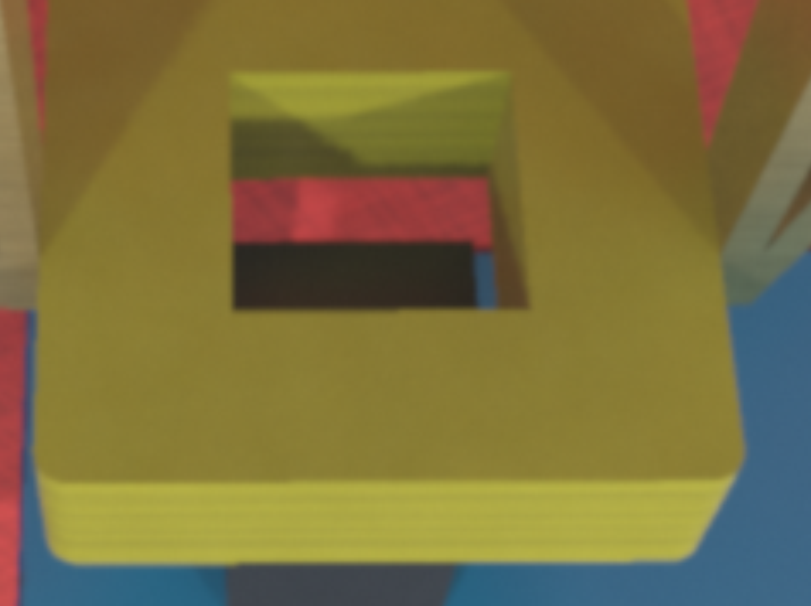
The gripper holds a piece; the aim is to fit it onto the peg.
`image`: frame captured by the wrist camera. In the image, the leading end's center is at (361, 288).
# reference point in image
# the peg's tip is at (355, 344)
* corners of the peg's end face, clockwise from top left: (228, 241), (473, 239), (488, 452), (231, 454)
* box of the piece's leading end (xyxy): [45, 42, 701, 565]
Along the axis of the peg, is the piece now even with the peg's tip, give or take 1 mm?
no
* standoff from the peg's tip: 3 mm
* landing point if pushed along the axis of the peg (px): (358, 308)
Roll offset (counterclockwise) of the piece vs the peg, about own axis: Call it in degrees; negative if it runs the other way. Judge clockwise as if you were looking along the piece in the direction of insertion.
0
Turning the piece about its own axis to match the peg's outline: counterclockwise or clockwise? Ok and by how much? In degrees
0 degrees
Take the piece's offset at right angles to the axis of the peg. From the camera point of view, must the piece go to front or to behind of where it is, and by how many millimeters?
To front, 4 mm
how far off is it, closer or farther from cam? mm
farther, 4 mm
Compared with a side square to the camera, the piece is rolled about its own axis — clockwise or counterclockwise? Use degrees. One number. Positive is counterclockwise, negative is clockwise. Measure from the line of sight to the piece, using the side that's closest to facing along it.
9
